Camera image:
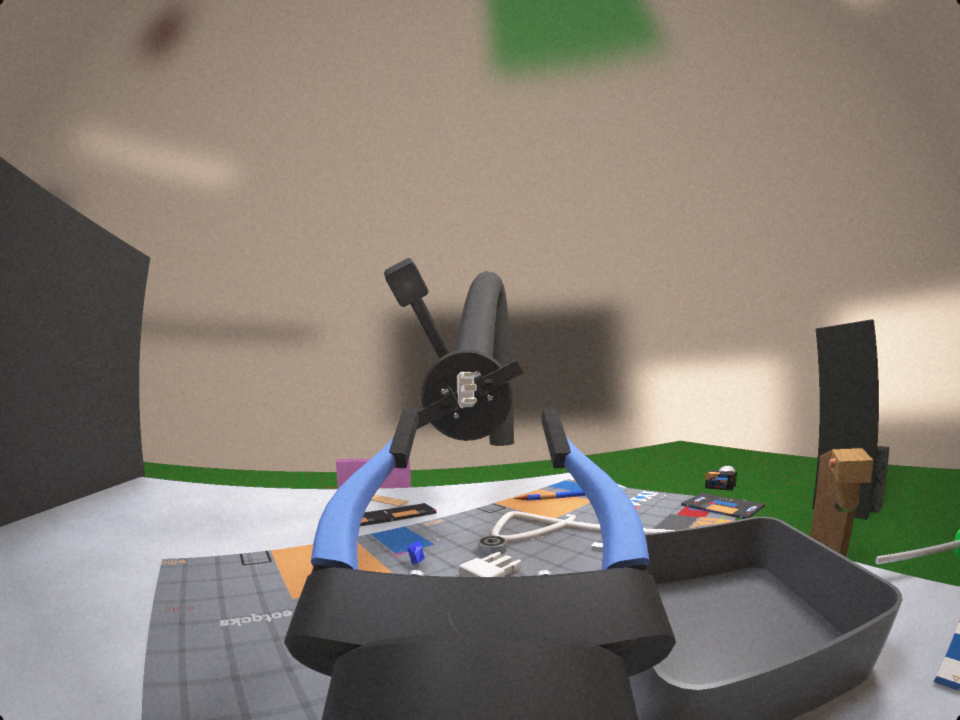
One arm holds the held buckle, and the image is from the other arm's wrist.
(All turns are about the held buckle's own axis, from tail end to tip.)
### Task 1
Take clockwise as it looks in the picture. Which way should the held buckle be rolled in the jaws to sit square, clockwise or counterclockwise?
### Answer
Counterclockwise

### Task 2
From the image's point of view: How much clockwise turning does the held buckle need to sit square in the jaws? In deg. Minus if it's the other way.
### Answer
-26.2

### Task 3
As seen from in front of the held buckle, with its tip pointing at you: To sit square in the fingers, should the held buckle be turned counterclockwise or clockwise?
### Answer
Counterclockwise

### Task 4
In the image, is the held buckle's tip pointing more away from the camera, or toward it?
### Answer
Toward
